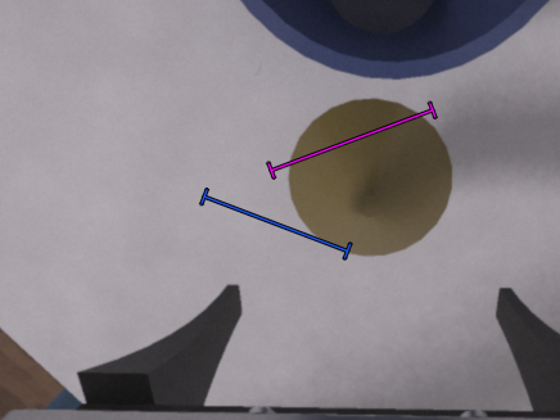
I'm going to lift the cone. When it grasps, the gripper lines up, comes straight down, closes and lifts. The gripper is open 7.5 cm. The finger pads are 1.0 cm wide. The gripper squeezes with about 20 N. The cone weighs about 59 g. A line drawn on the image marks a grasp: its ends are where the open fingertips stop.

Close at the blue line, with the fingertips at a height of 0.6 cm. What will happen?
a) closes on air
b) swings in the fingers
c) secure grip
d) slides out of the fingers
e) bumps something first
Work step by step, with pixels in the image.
Open fingertips: (204, 196) and (347, 251)
Way in: a finger hits the cone at (350, 244).
Answer: e
